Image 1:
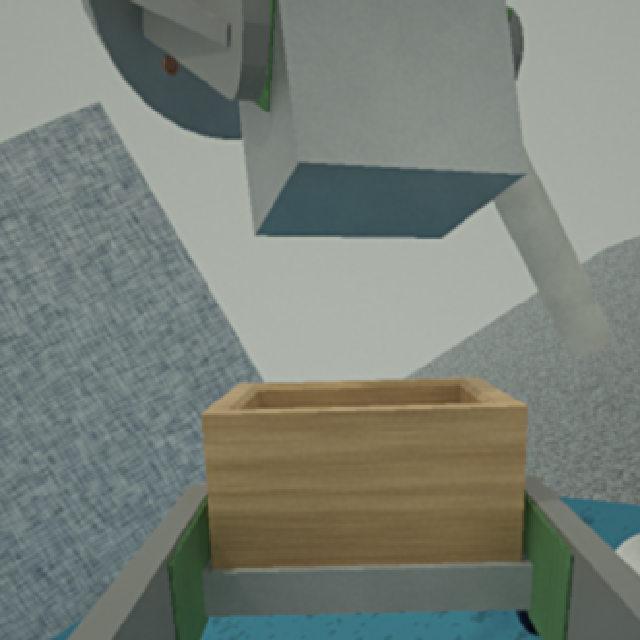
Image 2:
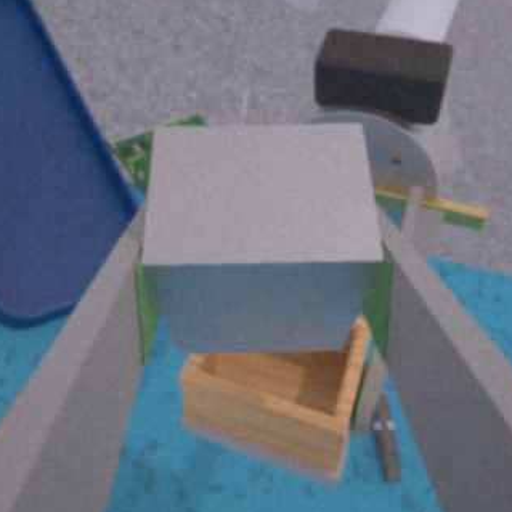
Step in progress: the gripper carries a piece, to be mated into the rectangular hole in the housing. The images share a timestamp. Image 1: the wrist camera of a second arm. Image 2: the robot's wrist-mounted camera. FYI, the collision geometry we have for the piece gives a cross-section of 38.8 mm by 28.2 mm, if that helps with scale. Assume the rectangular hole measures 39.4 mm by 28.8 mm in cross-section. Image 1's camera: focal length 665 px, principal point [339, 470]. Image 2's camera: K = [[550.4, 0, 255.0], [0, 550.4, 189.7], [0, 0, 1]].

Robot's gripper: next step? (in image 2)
Swing the piece's back end 15° to the far side, pivoting on its leading end. Roll it 21° clockwise, as seen from its back end. Move the piece 6.3 mm right and 4.9 mm to the far side. Then guide it straight in.

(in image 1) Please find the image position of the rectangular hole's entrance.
[360, 392]

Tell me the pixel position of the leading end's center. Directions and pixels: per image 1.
[382, 206]

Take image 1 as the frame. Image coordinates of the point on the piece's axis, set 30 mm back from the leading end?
[362, 33]

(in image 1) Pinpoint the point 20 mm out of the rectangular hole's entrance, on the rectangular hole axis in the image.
[358, 273]

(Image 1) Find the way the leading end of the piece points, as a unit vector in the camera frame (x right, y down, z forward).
[0.12, 0.99, 0.00]

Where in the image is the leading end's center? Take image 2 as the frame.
[258, 296]

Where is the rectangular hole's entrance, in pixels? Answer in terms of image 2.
[280, 347]

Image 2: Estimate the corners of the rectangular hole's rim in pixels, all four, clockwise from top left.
[236, 292], [356, 328], [333, 415], [198, 368]

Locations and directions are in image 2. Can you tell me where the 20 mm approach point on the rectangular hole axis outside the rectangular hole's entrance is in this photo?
[282, 307]

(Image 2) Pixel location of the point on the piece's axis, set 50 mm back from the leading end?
[260, 189]

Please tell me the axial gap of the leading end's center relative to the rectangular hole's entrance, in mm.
31.1 mm

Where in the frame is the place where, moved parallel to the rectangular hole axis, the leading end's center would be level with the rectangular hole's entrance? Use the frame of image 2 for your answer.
[258, 361]

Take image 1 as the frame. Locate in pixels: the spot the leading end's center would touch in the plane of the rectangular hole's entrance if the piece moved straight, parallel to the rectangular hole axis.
[384, 387]
